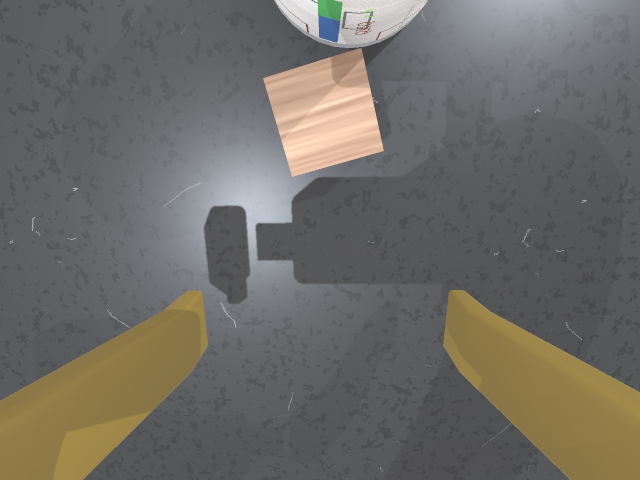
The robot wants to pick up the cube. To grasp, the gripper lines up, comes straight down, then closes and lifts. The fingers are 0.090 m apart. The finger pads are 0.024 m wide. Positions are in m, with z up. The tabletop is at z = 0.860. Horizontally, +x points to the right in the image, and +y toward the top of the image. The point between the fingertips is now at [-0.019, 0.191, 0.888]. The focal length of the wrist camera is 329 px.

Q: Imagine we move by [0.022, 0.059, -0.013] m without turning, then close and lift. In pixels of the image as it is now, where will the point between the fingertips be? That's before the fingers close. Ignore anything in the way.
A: [385, 155]

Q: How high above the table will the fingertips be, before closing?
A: 0.016 m

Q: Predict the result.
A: It's held firmly, and lifts cleanly.

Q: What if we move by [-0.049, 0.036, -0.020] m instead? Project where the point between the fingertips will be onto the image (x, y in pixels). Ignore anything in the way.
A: [204, 213]

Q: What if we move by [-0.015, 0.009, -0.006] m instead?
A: [286, 290]

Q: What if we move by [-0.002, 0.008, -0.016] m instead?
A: [320, 282]

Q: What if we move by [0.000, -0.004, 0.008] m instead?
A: [325, 340]

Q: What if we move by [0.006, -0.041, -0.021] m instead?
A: [336, 374]

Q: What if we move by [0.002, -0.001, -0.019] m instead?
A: [328, 298]

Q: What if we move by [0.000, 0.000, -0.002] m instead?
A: [325, 317]

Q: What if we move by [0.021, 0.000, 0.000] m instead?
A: [380, 319]
